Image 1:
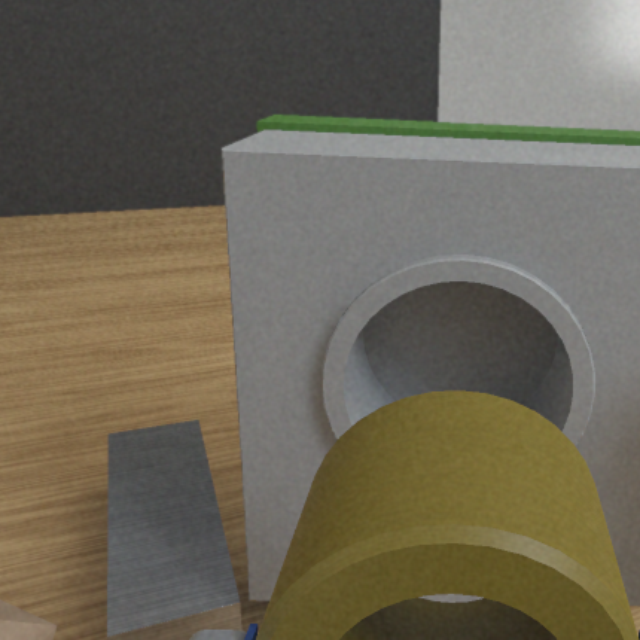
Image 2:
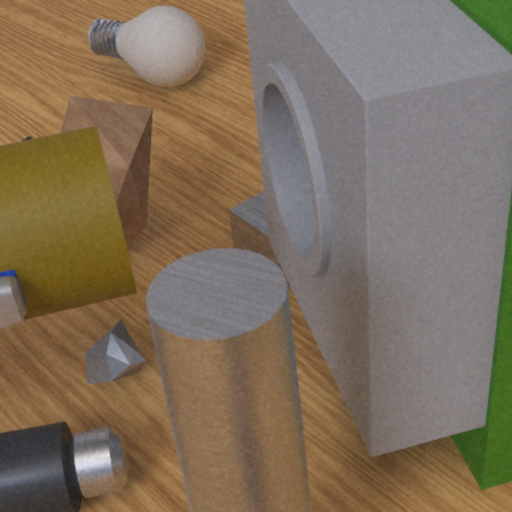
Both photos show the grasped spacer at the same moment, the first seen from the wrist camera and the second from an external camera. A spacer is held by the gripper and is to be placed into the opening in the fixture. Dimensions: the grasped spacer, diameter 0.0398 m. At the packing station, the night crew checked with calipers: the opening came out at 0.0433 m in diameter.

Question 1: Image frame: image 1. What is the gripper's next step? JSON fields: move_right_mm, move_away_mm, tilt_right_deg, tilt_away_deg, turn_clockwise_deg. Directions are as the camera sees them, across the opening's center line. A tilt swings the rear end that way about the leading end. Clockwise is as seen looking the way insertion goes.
{"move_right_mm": 0.0, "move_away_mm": 0.1, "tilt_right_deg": 0, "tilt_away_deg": 0, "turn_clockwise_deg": 0}
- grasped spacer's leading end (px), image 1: [454, 523]
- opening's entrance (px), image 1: [459, 390]
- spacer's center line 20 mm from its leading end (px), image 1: [450, 632]
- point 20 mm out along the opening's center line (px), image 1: [457, 444]
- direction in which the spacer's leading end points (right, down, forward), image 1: [-0.03, -0.30, 0.95]
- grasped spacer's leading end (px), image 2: [116, 210]
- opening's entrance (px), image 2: [287, 173]
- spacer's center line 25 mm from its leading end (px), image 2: [9, 234]
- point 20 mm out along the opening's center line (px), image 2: [206, 191]
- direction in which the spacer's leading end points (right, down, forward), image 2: [0.96, -0.24, 0.15]
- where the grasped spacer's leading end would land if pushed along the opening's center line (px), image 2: [287, 172]
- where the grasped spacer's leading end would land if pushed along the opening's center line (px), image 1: [458, 389]
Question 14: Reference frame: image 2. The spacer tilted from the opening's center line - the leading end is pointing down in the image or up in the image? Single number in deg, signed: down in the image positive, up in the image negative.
0.0
